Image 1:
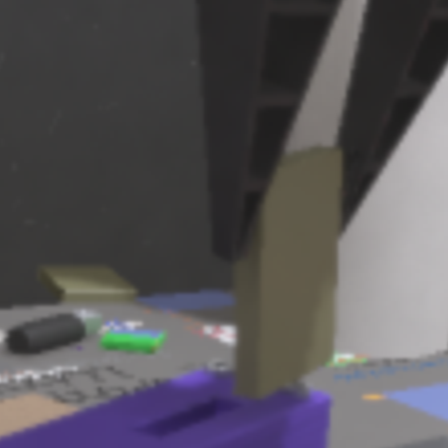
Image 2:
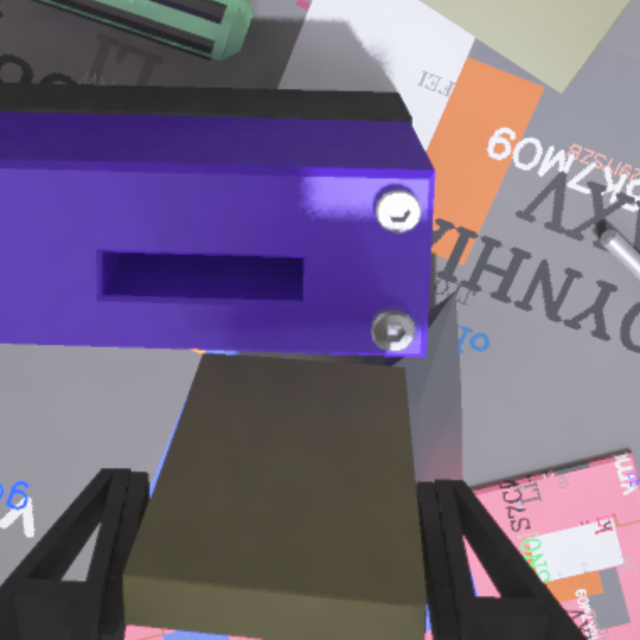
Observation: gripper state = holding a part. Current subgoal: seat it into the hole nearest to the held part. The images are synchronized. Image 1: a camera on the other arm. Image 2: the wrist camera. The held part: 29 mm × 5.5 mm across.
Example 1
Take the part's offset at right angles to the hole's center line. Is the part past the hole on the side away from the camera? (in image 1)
Yes
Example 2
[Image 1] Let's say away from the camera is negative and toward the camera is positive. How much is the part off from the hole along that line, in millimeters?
-7.2 mm
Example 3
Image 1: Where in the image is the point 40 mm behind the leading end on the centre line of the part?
(291, 172)
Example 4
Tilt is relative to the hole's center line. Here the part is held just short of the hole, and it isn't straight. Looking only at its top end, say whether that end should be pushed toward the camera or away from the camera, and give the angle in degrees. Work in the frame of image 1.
Away from the camera, 3°
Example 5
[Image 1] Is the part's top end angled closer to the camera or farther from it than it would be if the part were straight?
It's angled closer to the camera.
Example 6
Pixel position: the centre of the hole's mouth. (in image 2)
(201, 278)
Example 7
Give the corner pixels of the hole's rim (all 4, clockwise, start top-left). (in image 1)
(127, 427), (218, 395), (247, 402), (158, 436)
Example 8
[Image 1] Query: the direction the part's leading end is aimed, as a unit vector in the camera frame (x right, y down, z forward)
[-0.04, 0.93, 0.36]
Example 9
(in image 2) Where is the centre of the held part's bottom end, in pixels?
(302, 376)
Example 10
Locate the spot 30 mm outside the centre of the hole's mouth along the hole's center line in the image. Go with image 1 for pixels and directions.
(199, 259)
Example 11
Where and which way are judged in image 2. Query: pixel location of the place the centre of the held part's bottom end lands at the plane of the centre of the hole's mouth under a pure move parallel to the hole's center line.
(302, 352)
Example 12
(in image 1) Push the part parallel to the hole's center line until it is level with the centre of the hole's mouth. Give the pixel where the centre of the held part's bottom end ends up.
(282, 410)
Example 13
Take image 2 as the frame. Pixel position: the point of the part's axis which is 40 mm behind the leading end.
(274, 593)
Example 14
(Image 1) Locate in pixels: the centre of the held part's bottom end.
(285, 377)
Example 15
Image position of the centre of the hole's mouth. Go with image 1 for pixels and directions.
(189, 414)
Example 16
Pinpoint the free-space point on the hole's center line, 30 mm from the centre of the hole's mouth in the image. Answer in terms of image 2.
(174, 392)
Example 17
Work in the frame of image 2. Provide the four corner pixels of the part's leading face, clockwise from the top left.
(203, 351), (404, 366), (403, 402), (203, 387)
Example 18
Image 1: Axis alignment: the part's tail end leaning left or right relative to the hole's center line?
Left
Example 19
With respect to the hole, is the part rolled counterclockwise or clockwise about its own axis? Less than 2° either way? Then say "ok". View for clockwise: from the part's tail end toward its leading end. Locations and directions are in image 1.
ok
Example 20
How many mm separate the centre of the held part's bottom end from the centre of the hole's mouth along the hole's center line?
6.7 mm
